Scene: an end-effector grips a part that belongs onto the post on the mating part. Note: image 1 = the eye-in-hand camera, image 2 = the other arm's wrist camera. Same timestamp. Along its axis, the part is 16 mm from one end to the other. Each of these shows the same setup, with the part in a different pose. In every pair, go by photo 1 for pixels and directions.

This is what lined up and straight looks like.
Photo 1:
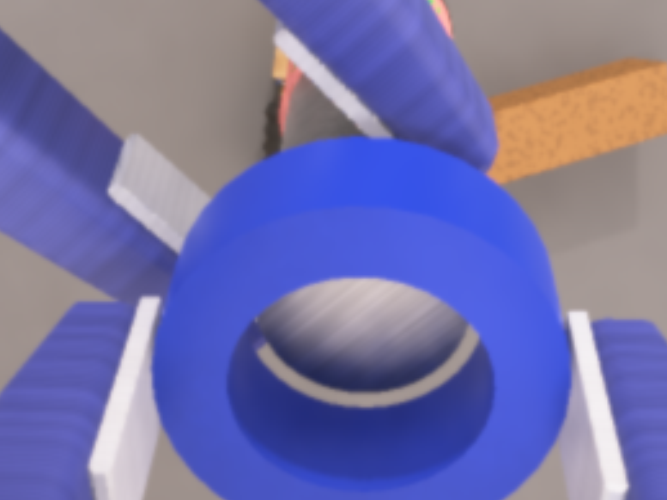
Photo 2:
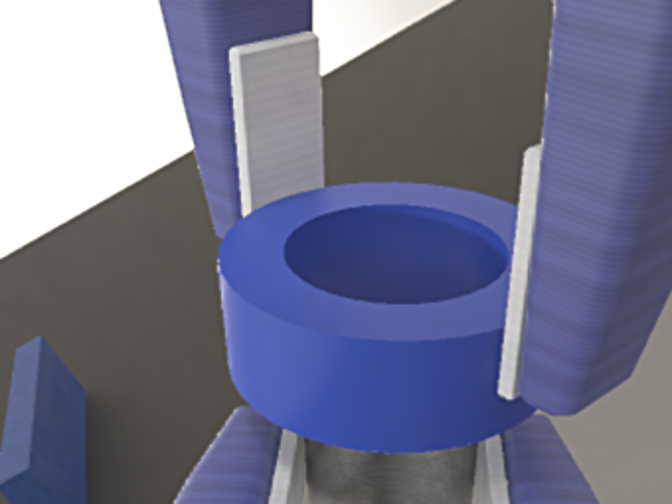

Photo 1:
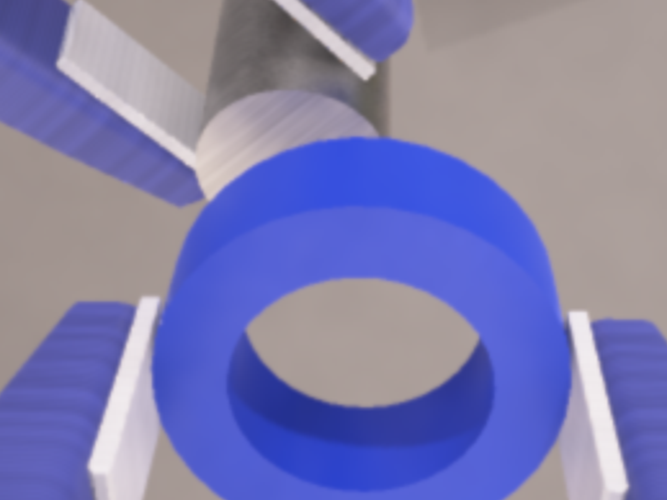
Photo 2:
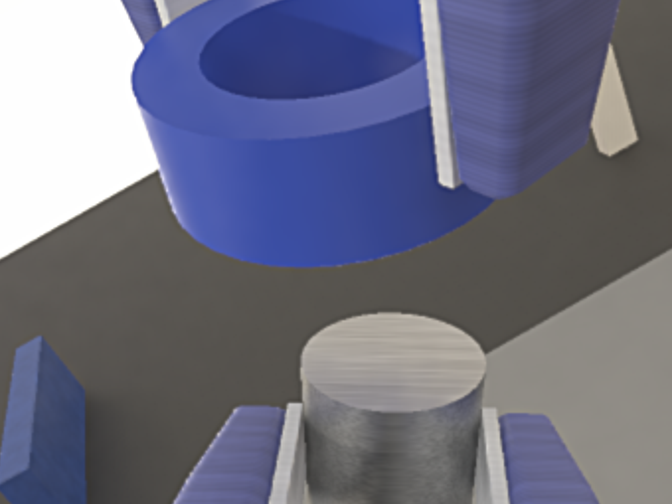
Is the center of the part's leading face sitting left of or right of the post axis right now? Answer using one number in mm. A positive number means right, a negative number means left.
9.8
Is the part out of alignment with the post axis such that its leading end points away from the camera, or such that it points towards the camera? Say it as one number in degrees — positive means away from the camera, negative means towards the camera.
13
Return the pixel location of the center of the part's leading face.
[363, 310]

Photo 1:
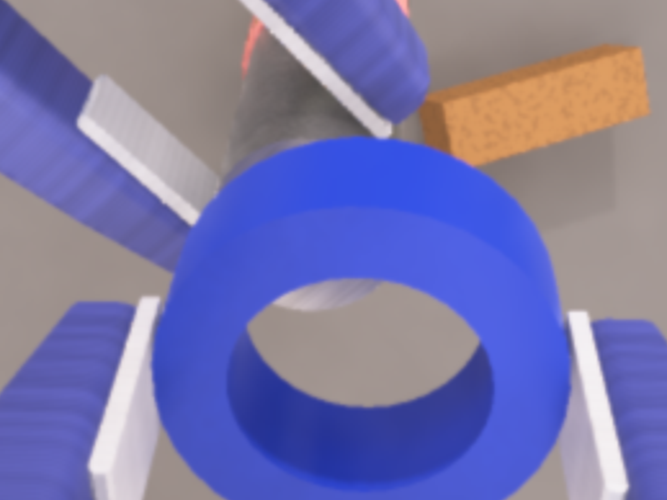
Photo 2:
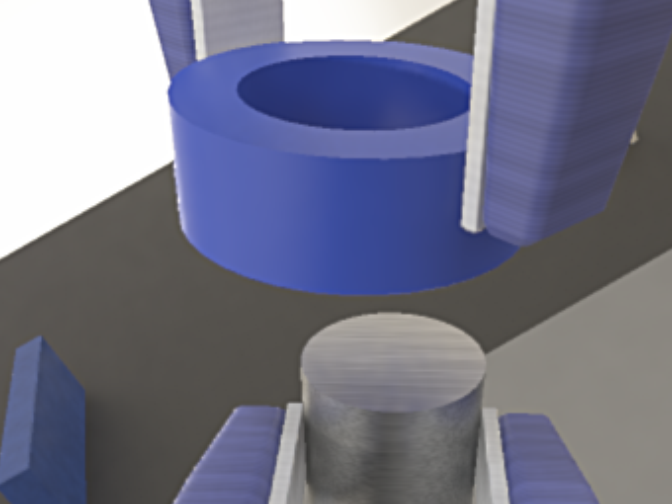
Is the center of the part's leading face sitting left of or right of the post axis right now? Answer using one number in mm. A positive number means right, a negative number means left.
7.7
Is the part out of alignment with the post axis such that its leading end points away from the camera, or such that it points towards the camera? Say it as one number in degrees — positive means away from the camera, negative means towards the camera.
0
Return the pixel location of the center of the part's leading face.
[364, 310]

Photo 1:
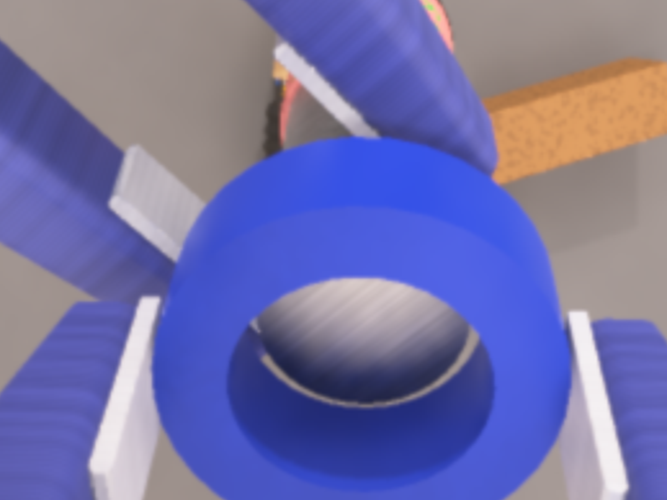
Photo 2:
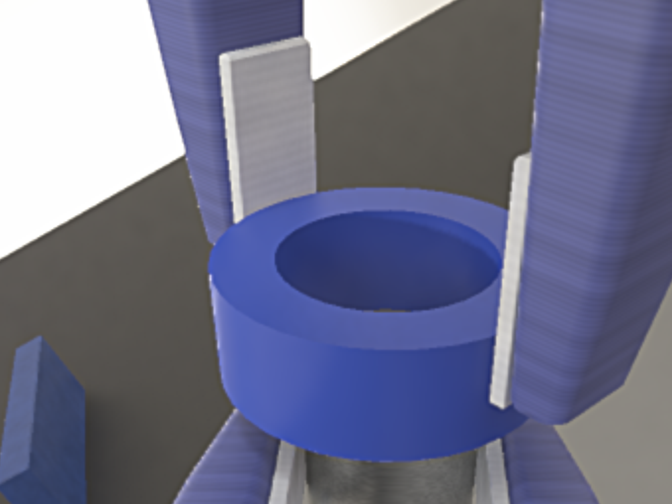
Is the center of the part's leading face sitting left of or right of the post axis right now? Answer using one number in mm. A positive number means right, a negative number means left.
-0.1
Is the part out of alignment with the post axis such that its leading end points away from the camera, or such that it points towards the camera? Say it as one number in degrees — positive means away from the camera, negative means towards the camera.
0
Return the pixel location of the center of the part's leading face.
[363, 310]

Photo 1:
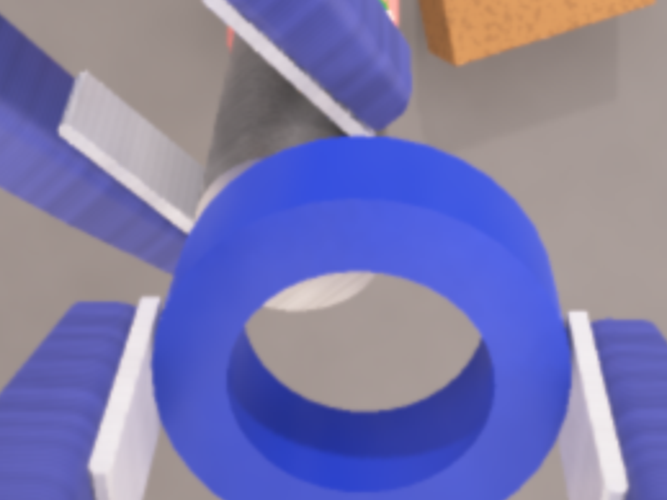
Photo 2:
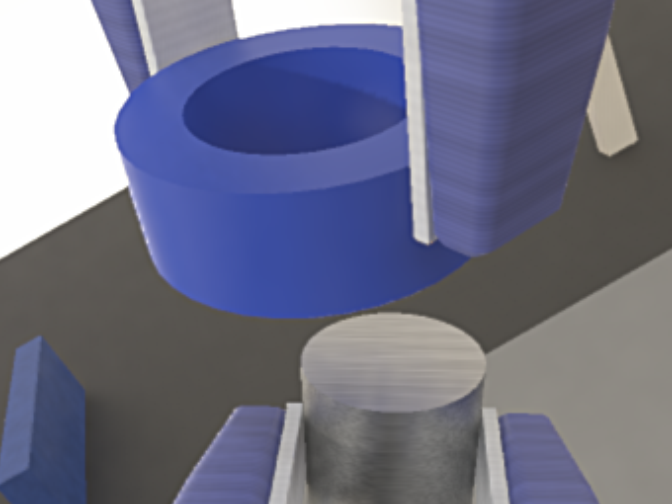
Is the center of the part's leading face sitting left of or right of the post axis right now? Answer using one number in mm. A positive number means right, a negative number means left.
9.7
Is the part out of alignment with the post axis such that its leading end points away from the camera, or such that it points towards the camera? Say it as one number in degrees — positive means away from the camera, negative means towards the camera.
9
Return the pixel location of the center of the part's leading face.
[363, 312]
